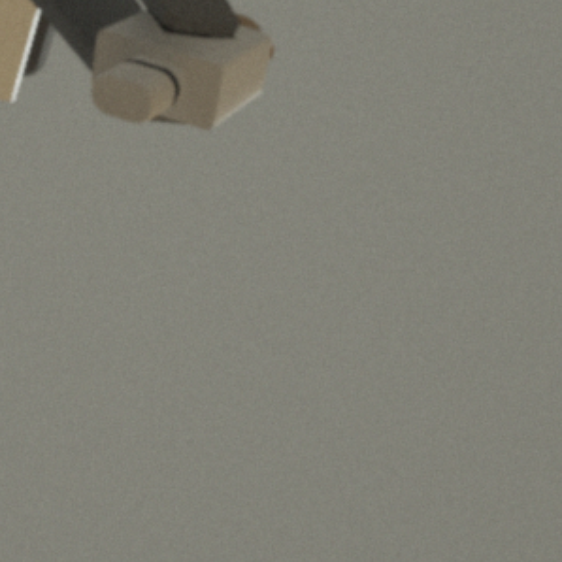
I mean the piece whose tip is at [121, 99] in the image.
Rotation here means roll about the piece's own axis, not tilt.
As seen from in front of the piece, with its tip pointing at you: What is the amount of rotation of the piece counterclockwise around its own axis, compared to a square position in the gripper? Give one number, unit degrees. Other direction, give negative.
+11
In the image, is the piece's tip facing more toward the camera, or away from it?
Toward
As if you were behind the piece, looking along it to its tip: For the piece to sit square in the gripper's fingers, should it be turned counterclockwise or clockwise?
Counterclockwise
